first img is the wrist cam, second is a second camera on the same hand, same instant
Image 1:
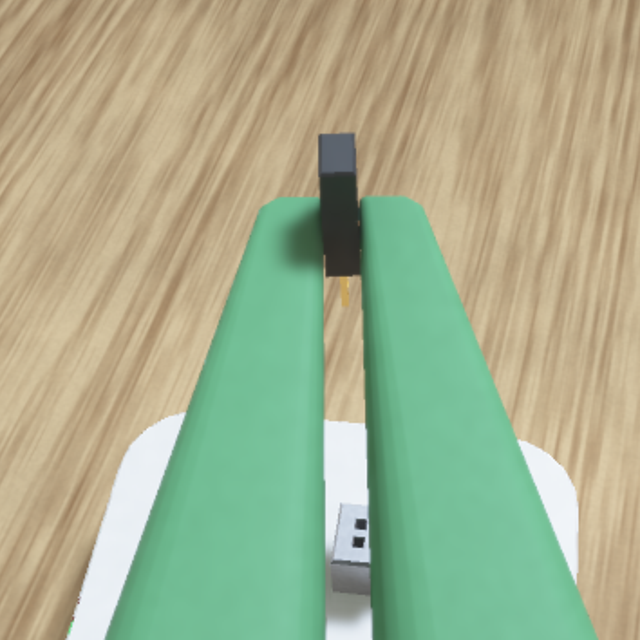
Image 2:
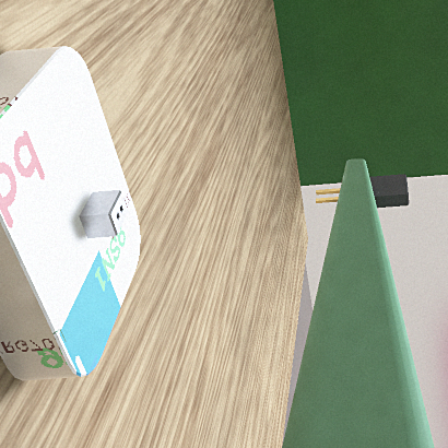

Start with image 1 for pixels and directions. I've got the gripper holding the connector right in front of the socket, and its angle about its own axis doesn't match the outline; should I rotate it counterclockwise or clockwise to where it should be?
Rotate it 9° clockwise.
